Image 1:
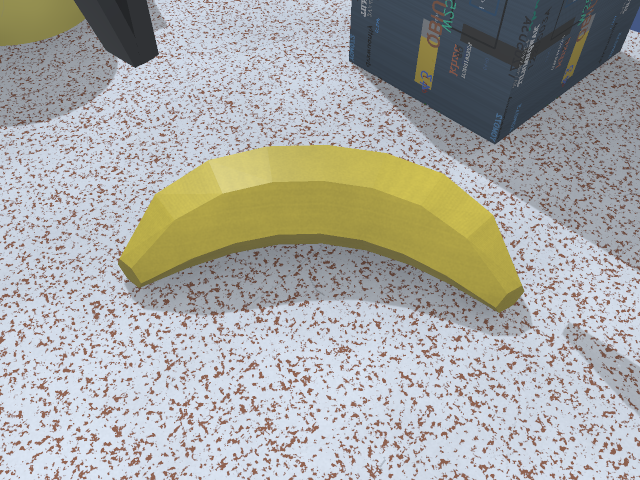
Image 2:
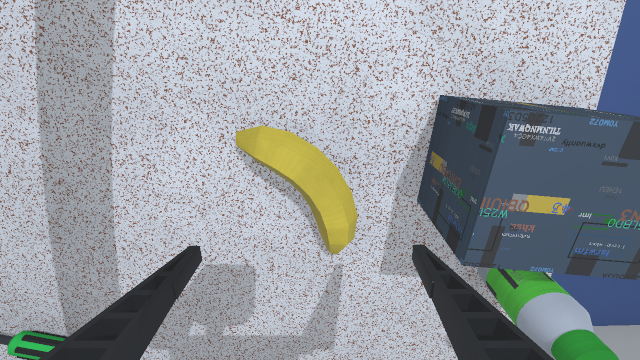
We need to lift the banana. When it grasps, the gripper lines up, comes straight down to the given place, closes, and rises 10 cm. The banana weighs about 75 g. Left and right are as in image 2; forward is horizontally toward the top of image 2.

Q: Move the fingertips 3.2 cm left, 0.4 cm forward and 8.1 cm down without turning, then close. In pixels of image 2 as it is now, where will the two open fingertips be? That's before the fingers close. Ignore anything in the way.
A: (200, 185) and (338, 183)

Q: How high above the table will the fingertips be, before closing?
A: 1.7 cm

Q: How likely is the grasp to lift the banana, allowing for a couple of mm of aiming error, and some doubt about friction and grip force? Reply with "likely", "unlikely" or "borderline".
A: unlikely
